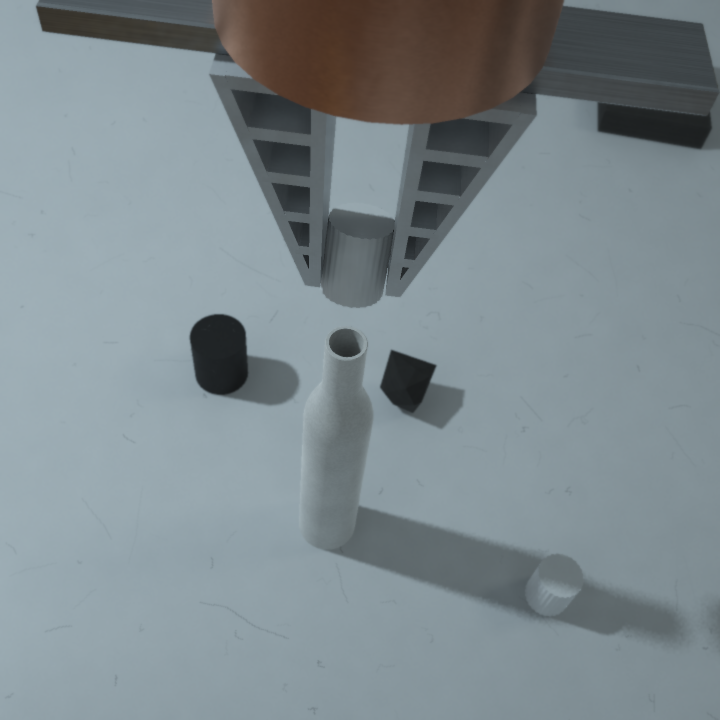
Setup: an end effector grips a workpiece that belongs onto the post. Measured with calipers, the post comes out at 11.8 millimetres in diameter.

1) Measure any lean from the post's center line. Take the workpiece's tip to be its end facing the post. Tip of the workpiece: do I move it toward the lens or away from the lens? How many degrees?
Away from the lens, 14°
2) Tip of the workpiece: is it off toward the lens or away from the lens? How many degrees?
Toward the lens, 14°
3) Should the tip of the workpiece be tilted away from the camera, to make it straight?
Yes
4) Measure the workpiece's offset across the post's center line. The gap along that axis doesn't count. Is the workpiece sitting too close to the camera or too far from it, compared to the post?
Too far
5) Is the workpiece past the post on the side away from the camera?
Yes
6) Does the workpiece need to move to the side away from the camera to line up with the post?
No
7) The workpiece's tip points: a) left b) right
a
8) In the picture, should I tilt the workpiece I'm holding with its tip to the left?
No
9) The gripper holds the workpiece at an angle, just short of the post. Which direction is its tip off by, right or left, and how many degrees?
Left, 2 degrees
